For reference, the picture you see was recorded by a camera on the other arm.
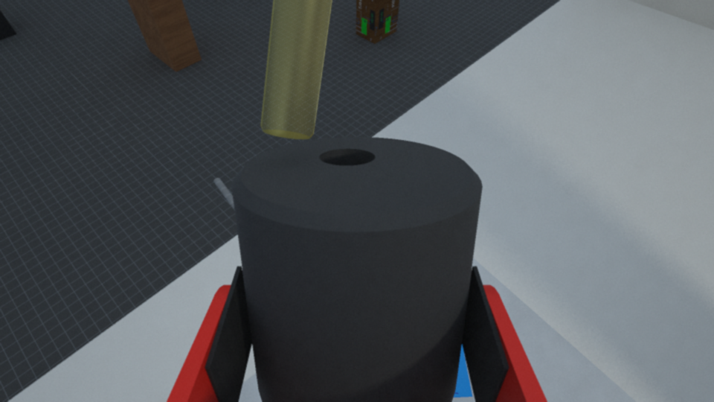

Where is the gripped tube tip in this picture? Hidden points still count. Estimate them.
(286, 134)

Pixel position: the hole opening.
(347, 156)

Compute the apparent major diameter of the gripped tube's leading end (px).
48 px

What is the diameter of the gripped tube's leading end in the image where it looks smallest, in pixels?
7 px

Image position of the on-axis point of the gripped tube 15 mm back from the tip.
(296, 54)

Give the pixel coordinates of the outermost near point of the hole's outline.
(349, 165)

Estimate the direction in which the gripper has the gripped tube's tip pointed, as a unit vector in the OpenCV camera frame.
[-0.17, 0.95, 0.28]

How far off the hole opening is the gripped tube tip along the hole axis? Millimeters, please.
5.6 mm

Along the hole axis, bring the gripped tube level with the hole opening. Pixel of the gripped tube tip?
(288, 161)

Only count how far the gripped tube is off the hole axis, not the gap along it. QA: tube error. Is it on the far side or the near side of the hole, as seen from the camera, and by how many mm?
Near side, 2.0 mm

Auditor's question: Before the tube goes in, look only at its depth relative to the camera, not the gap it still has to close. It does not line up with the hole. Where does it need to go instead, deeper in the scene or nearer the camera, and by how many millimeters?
Deeper in the scene, 2.0 mm

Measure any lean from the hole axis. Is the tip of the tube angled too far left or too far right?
Too far left

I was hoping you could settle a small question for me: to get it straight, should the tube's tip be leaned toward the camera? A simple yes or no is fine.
No

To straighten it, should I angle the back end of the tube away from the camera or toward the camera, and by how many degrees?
Toward the camera, 6.3 degrees

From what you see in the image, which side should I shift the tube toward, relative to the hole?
The right

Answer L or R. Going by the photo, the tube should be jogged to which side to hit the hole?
R

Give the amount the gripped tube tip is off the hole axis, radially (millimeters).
12.2 mm
